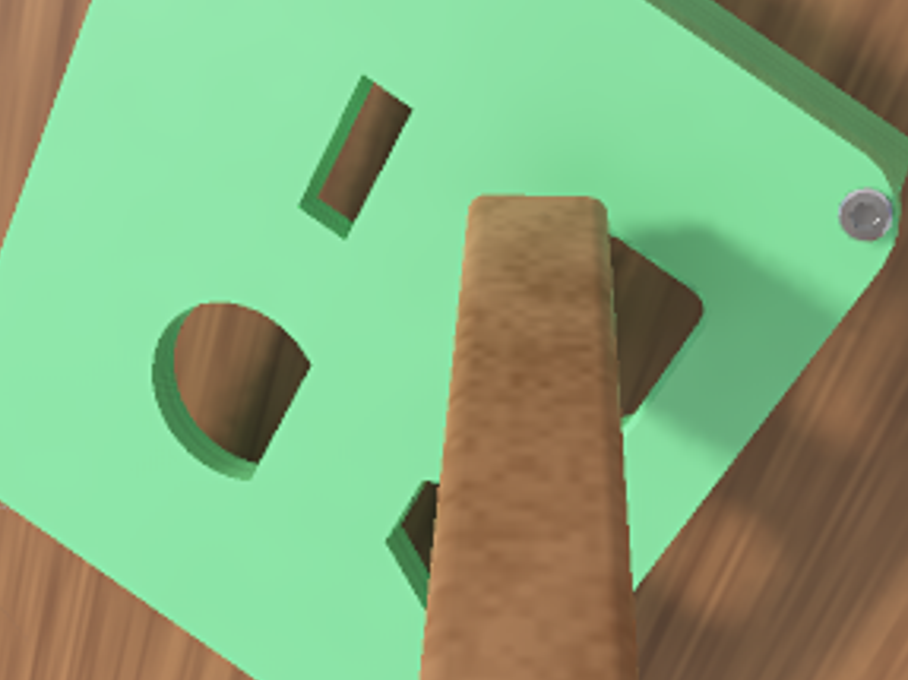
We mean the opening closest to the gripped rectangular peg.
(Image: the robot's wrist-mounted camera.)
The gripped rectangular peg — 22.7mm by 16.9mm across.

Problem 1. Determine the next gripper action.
Tilt the gripped rectangular peg's rear end 16 deg to the left and 13 deg toward the top of the picture, pivoting on its tip. Roll it 28 deg clockwise, as seen from its rear end. Move the gripped rectangular peg 6.5 mm to the right and 10.4 mm toward the bottom of the picture. Then slide it straight in.
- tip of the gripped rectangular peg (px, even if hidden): [536, 277]
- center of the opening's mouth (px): [607, 337]
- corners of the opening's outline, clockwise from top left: [598, 227], [710, 305], [616, 440], [510, 366]
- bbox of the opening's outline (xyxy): [510, 227, 710, 440]
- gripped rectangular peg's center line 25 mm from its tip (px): [534, 387]
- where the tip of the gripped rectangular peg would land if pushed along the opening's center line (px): [560, 256]
